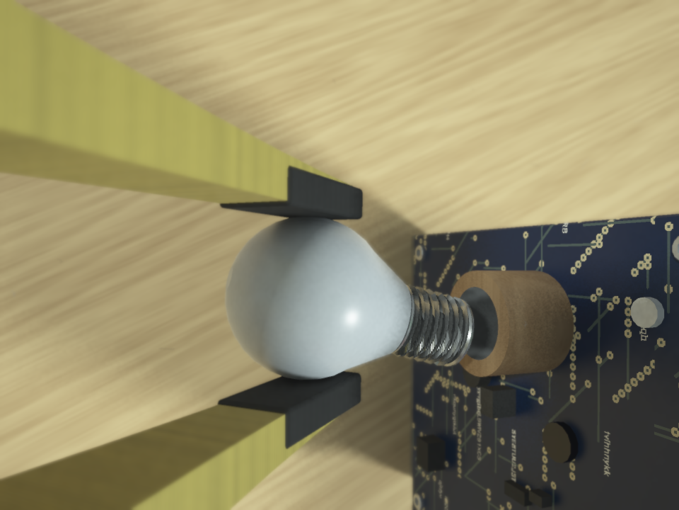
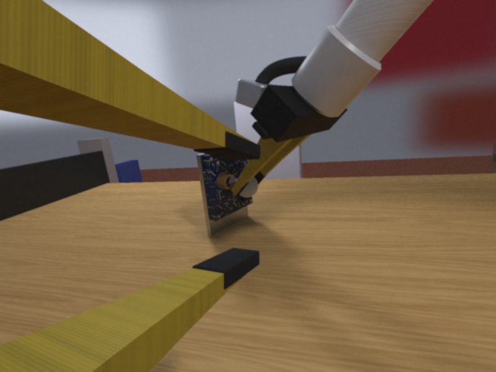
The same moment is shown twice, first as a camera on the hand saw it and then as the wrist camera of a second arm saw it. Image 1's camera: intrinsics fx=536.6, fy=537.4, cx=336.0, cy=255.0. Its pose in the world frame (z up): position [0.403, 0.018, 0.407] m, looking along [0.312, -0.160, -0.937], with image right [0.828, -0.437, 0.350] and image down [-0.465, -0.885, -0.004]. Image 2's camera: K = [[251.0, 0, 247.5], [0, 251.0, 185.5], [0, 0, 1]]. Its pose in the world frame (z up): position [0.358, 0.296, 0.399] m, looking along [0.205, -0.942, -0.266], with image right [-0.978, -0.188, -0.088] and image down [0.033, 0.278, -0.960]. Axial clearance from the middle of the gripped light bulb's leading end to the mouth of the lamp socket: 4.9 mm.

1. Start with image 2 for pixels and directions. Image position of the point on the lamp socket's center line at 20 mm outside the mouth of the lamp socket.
[240, 183]

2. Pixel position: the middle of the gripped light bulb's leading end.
[233, 181]

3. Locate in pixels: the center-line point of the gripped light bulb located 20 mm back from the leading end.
[241, 184]

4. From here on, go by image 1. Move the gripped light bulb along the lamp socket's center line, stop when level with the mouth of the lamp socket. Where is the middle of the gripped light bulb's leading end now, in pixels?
[475, 331]

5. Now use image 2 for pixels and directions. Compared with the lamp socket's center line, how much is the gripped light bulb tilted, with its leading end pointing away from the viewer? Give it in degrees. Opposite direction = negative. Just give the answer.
13

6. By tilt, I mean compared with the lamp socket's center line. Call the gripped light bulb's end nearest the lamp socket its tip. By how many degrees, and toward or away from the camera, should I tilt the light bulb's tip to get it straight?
13 degrees, toward the camera.

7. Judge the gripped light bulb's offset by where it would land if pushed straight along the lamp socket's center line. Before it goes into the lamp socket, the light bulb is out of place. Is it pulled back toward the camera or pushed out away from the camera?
Pushed out

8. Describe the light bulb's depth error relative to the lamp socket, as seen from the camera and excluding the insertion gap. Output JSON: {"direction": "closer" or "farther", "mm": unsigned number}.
{"direction": "farther", "mm": 1.6}

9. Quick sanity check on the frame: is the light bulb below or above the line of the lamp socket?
Above

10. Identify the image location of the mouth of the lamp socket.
[229, 182]

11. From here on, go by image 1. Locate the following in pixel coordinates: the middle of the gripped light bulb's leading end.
[454, 332]

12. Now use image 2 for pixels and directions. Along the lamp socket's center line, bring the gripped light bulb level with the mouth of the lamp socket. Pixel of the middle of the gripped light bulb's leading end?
[230, 181]

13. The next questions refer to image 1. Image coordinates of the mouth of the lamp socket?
[475, 323]

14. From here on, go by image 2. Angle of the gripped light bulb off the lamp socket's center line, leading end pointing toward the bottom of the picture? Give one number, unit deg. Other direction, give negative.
-5

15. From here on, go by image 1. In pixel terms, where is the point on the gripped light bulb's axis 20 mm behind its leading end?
[363, 310]

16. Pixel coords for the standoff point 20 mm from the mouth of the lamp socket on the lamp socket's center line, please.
[385, 326]

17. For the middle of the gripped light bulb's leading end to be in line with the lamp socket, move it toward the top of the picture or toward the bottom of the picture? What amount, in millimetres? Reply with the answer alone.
1.7 mm up

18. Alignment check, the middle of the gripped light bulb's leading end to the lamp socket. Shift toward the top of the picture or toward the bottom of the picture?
up
